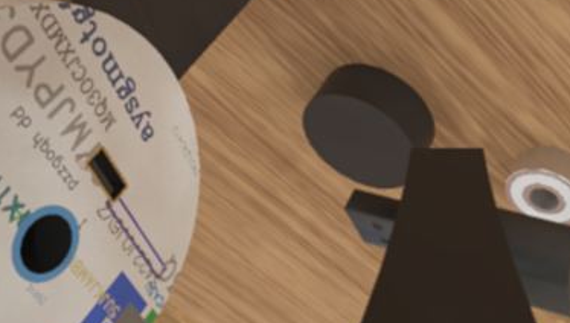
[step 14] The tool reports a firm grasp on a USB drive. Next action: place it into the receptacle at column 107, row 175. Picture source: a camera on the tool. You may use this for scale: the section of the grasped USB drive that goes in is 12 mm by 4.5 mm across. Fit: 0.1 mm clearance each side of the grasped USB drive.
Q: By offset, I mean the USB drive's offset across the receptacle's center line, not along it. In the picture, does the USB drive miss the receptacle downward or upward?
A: It misses upward in the picture.
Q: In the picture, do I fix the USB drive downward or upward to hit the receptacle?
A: Fix it downward in the picture.
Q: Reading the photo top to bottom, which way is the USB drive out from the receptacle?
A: Toward the top
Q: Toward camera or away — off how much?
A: 10.0 mm toward the camera.
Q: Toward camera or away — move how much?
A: 10.0 mm away from the camera.
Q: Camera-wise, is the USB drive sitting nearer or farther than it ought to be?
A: nearer
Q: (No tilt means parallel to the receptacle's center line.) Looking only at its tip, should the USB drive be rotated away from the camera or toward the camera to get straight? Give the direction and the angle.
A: Toward the camera, 4°
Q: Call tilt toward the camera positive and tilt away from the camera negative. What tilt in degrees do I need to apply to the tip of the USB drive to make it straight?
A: +4°
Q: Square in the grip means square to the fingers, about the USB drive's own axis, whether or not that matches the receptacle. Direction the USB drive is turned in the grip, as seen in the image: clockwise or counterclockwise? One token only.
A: counterclockwise
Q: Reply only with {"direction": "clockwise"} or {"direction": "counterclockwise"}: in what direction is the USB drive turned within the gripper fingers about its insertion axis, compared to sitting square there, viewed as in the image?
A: {"direction": "counterclockwise"}
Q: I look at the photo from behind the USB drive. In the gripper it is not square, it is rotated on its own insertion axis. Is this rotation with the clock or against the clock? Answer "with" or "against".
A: against
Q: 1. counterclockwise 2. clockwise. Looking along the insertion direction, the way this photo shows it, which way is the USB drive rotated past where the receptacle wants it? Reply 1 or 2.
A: 1
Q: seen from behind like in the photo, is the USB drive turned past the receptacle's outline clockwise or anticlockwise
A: anticlockwise
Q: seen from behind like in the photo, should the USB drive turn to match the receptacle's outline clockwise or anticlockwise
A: clockwise
